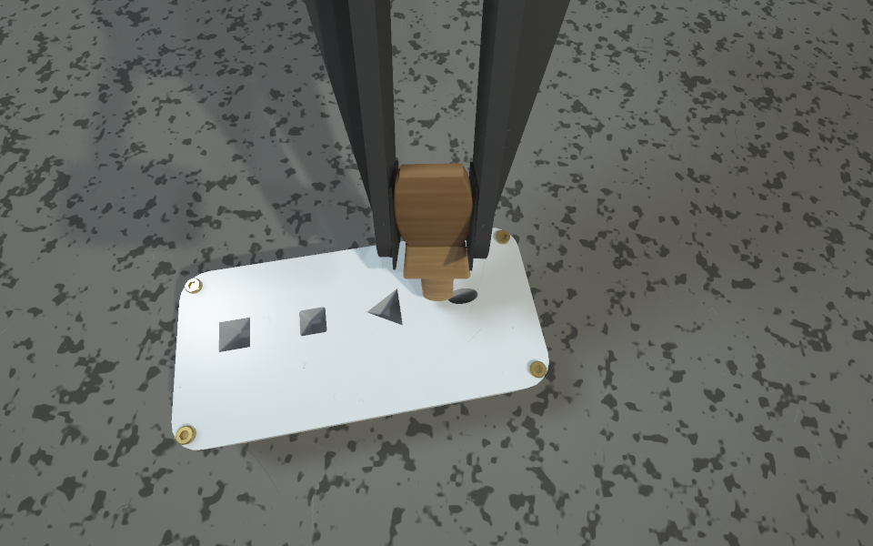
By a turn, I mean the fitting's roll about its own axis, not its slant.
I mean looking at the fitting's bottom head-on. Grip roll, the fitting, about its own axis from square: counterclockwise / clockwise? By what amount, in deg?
0°
